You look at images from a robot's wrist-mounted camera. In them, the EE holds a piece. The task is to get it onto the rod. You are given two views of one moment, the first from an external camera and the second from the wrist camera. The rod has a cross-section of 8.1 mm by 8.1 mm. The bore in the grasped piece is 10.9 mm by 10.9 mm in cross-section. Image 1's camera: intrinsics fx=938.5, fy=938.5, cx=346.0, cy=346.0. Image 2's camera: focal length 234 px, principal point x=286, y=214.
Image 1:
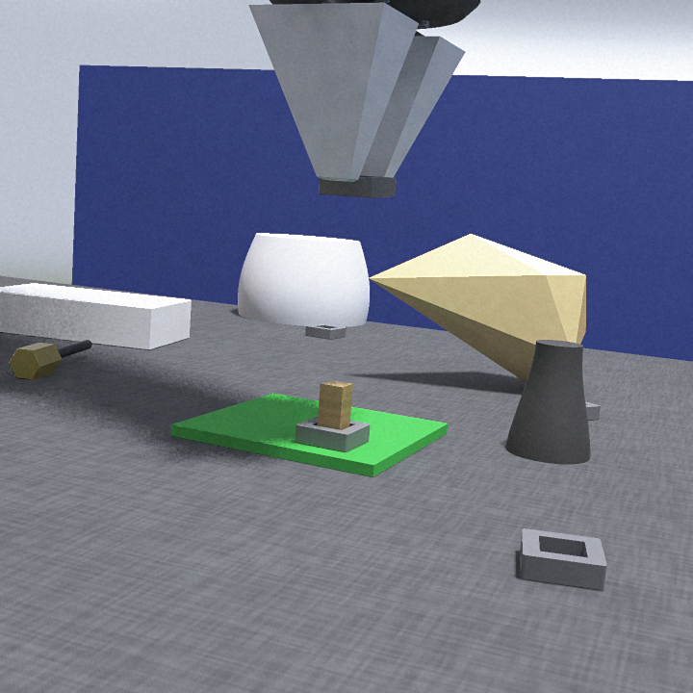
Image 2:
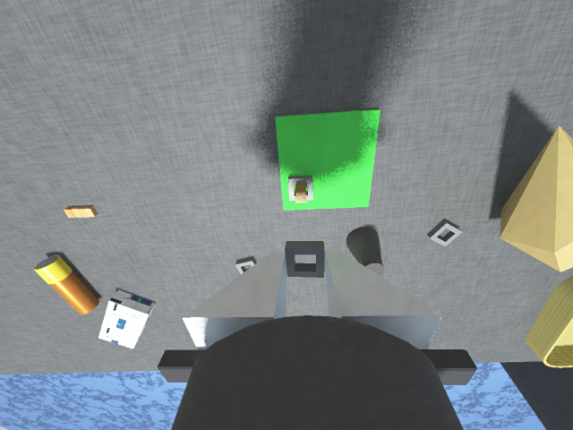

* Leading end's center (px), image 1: x=357, y=195
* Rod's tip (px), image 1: x=336, y=383
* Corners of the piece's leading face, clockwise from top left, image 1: x=317, y=194, x=342, y=193, x=395, y=196, x=372, y=198
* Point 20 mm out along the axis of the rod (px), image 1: x=341, y=322
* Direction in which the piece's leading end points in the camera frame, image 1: [-0.05, 0.98, 0.21]
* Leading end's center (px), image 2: x=305, y=255
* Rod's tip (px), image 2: x=301, y=197
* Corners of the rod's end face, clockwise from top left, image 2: x=295, y=193, x=306, y=192, x=306, y=202, x=295, y=202
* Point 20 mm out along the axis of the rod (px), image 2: x=301, y=211
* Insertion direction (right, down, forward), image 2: [0.04, -0.52, 0.85]
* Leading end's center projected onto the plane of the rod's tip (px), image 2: x=302, y=199
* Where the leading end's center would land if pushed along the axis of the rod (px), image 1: x=342, y=383

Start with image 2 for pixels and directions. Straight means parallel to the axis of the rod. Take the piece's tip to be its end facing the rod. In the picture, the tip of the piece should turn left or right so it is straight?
left

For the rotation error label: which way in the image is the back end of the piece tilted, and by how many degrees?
Left, 4°

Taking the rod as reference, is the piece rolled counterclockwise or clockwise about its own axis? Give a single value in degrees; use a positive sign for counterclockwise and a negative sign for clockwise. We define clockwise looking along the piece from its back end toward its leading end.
0

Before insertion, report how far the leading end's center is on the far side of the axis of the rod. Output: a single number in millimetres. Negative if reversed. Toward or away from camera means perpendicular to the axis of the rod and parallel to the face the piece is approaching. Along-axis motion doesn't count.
1.4

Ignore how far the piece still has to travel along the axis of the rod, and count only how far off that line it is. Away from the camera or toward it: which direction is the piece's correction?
Toward the camera.

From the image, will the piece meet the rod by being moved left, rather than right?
Yes

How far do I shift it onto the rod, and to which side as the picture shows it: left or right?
1.3 mm to the left

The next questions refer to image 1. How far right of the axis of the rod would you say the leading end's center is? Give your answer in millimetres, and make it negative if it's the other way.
1.8

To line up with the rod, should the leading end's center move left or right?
Left

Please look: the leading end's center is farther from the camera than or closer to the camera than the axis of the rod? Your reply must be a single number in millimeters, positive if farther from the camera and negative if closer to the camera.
0.6
